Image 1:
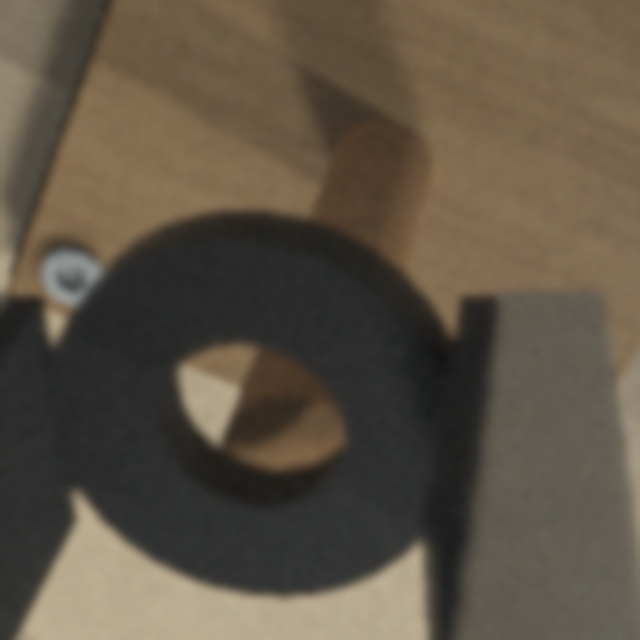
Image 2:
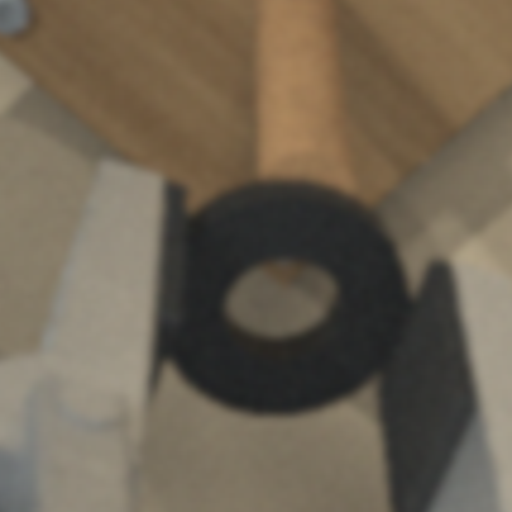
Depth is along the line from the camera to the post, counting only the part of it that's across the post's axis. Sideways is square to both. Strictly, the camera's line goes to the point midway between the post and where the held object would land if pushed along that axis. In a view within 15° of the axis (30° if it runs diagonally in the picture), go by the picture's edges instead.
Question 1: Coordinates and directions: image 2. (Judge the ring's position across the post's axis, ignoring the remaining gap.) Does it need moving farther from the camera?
No.

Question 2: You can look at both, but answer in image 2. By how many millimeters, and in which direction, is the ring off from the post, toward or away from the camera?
7 mm away from the camera

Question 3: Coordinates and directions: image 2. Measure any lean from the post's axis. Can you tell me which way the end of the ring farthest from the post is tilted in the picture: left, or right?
Right

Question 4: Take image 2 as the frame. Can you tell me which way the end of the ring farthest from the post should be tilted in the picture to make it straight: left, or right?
Left

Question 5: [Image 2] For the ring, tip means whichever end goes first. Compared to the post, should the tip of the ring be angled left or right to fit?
Right.

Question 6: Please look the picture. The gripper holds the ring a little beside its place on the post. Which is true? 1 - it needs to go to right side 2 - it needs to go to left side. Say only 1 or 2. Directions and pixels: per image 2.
1

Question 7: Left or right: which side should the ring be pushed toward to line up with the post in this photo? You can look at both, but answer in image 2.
right

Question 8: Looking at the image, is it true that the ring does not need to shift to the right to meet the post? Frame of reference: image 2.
No
